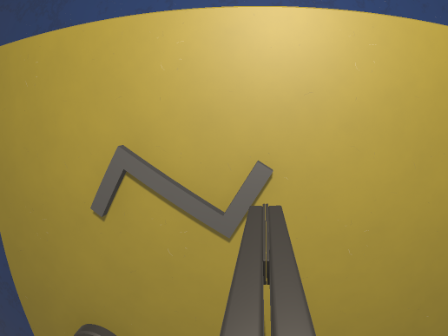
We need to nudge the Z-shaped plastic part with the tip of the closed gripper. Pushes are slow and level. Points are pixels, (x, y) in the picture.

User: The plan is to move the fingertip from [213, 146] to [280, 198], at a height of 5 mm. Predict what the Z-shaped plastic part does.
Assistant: It slides, and turns clockwise by about 15° (seen from above).
